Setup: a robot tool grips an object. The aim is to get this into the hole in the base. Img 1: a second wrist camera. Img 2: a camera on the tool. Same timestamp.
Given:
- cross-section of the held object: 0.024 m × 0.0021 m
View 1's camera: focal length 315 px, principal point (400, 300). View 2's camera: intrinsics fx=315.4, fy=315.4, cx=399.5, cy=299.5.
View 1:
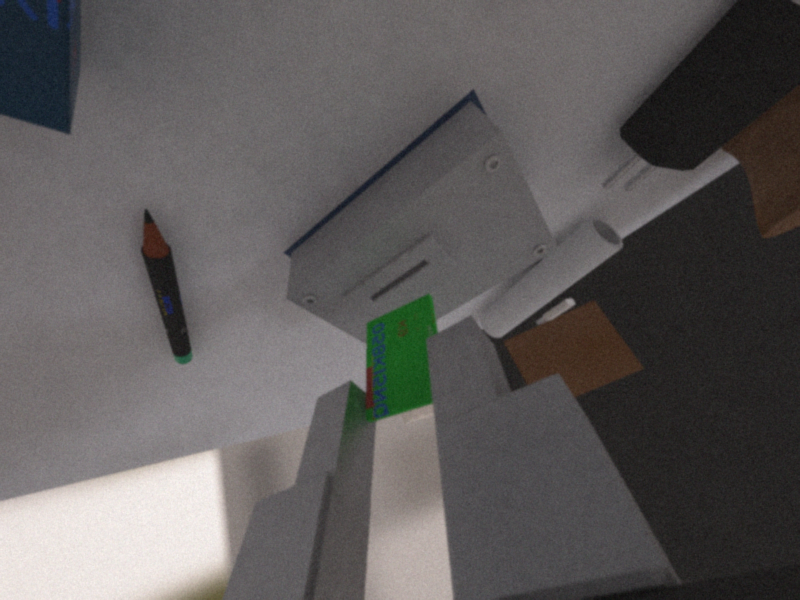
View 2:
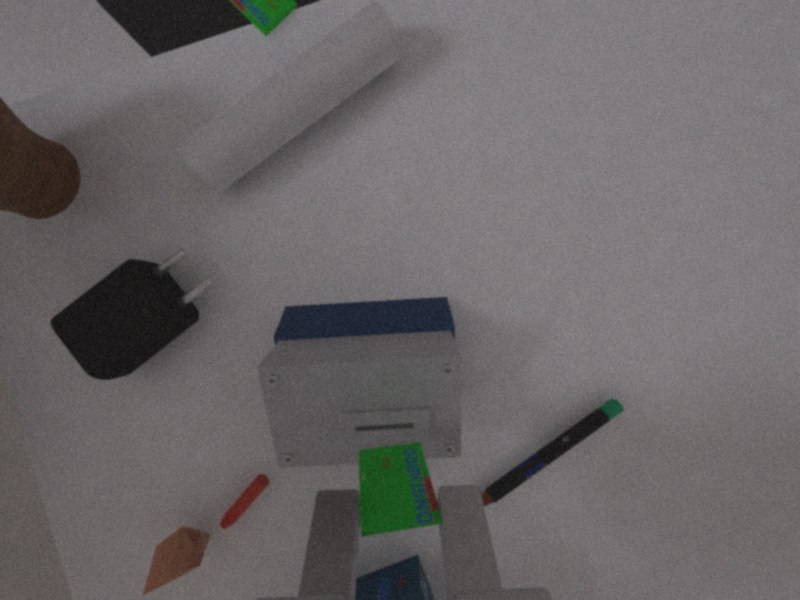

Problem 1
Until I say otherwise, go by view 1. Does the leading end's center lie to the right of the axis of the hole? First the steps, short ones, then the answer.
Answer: Leading end at (397, 309), hole at (397, 282)
Gap along the axis ≈ 11.2 mm
Pushed straight in, it lands at (392, 285)
Its miss has a component of 5.8 px to the left
Scale that way ≈ 2.94 px/mm
Offset = 5.8 / 2.94 = 2.0 mm
Answer: no

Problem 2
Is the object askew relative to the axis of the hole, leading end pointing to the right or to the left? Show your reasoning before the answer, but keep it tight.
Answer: Leading end at (397, 309)
30 mm back along its center line: (404, 403)
If it were straight, that would be at (416, 398)
The difference has a component of 12.9 px to the left
At about 3.92 px/mm, that's 12.9 / 3.92 = 3.3 mm
Its rear end leans asin(3.3 / 30) = 6° that way, so its leading end points to the right
Answer: right

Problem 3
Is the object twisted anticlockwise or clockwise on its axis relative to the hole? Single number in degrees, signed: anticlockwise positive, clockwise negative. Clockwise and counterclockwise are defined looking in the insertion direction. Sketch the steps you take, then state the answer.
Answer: Across its leading end, its midline runs from (368, 323) to (430, 294)
Matched to the hole, that would run from (369, 324) to (429, 294)
So it's rolled about 2° clockwise
Answer: -2

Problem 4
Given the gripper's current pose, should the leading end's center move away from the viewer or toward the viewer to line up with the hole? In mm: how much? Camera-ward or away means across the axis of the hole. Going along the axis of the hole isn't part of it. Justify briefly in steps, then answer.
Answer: View 1: leading end at (397, 309), hole at (397, 282)
View 2: leading end at (389, 447), hole at (384, 428)
Let g be the gap along the axis, d the offset away from view 1's camera, and s the offset to the right in view 1
s ≈ -2.0 mm
In view 1 it looks 8.5 mm out along the axis: 0.7 g + 0.71 d + 0.01 s = 8.5
In view 2 it looks 7.0 mm out along the axis: 0.64 g - 0.71 d - 0.3 s = 7.0
Solving: g = 11.1 mm, d = 1.0 mm
Answer: toward, 1.0 mm

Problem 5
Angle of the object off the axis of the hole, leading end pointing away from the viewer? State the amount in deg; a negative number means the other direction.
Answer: -4

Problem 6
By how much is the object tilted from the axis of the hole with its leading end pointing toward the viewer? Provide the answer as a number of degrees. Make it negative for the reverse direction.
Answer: +4
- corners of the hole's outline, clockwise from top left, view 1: (368, 298), (425, 260), (429, 264), (373, 302)
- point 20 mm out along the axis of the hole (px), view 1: (408, 328)
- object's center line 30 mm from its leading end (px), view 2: (401, 521)
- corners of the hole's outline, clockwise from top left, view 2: (355, 427), (413, 423), (413, 428), (356, 432)
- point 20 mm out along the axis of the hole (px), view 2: (383, 466)
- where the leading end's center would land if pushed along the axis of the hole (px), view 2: (389, 427)
